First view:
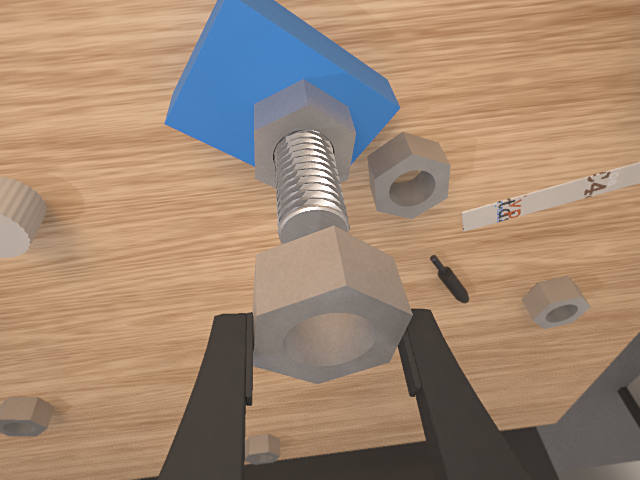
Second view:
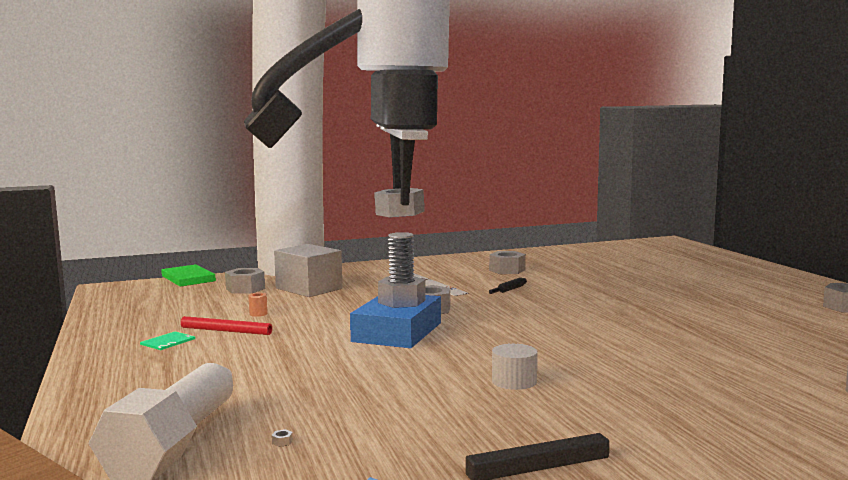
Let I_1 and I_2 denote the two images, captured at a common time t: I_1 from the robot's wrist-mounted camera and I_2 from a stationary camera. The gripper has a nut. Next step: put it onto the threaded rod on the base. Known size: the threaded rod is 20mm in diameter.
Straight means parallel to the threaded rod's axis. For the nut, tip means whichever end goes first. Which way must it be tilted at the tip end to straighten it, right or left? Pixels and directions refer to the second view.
left

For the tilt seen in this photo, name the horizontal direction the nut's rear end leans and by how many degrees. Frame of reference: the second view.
Left, 3°
